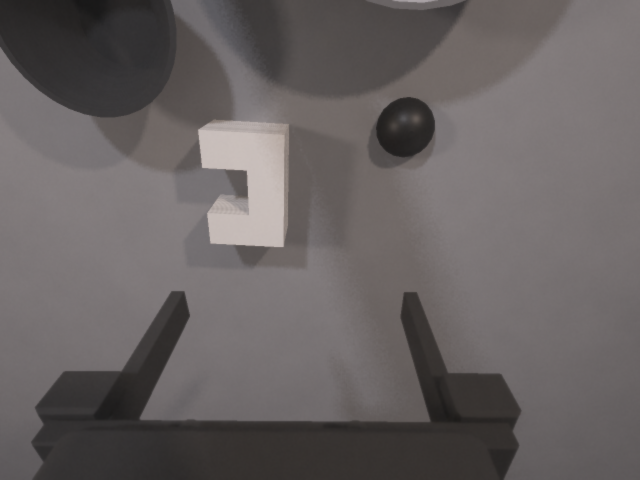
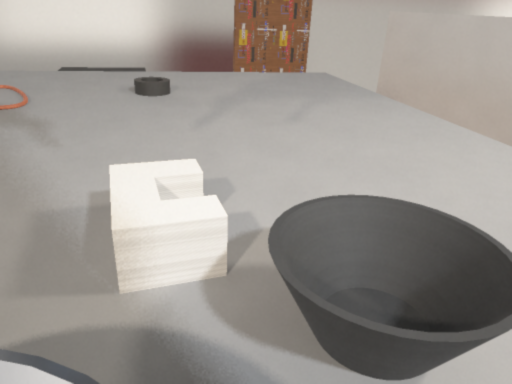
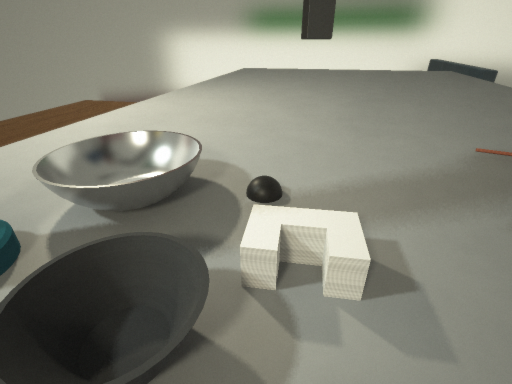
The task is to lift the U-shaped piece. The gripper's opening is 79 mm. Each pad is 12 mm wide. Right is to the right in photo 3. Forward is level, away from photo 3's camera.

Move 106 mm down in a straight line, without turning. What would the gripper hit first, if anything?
Nothing
